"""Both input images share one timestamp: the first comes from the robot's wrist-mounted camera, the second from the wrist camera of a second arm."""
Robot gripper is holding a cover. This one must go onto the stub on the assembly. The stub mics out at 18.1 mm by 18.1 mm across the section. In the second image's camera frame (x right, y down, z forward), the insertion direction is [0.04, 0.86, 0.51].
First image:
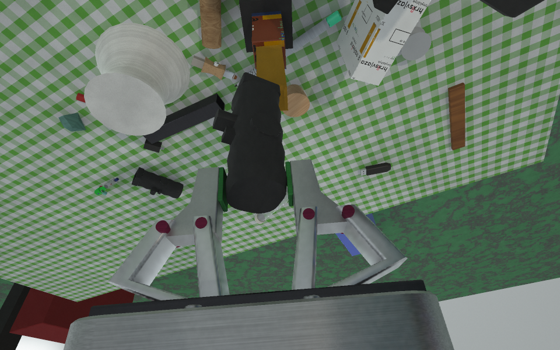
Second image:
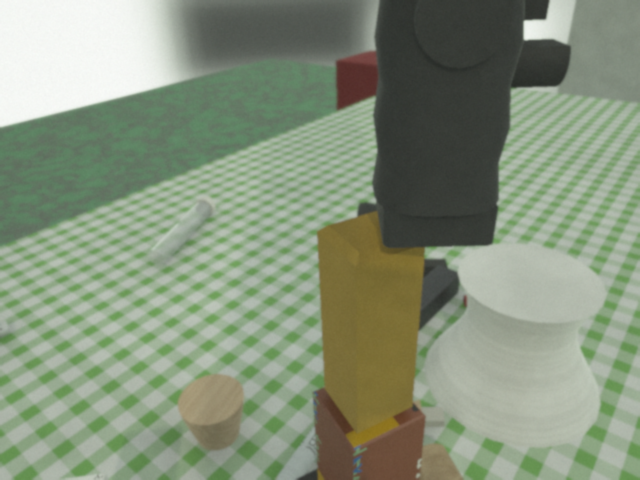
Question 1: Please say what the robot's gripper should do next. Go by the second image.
Turn the cover 29° counterclockwise, as seen from its tail end. Shift the cover 13.2 mm left and 1.4 mm away from the camera. Then slide it straight on.
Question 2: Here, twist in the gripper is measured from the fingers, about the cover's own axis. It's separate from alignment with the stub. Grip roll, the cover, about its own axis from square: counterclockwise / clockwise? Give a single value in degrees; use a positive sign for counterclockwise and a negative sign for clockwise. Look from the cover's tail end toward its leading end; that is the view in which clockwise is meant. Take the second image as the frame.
-29
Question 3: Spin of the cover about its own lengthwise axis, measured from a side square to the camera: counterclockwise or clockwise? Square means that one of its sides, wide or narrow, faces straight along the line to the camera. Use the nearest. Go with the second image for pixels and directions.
counterclockwise
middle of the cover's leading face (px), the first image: [255, 93]
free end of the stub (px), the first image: [273, 101]
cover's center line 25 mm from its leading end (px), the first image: [255, 121]
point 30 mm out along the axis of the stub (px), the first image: [275, 134]
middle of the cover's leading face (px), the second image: [429, 221]
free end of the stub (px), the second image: [369, 229]
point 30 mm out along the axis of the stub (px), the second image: [371, 98]
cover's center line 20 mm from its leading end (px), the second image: [437, 132]
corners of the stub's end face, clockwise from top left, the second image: [328, 225], [378, 210], [413, 234], [359, 252]
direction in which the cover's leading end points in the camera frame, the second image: [0.04, 0.86, 0.51]
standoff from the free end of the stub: 3.5 mm
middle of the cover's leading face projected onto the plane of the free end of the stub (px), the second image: [428, 235]
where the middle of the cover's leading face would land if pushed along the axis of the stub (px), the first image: [255, 90]
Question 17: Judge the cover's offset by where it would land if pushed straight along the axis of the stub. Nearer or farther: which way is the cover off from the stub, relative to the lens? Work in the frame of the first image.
Nearer
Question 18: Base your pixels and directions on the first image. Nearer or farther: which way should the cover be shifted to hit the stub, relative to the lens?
Farther
